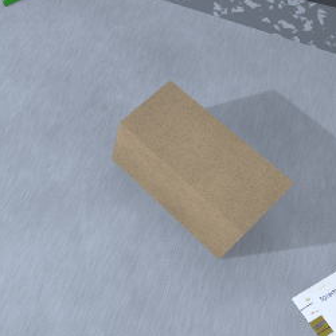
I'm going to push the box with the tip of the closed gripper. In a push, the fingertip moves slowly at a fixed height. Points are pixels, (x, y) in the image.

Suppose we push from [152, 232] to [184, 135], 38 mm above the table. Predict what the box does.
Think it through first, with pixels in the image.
In the image, it goes mostly up.
The center of mass is at [194, 169]. Projected to the push's height, it's at [196, 165].
The push's line passes left of the center of mass.
Pushing up, left of the center of mass, turns it clockwise.
Answer: It slides, and turns clockwise by about 30° (seen from above).
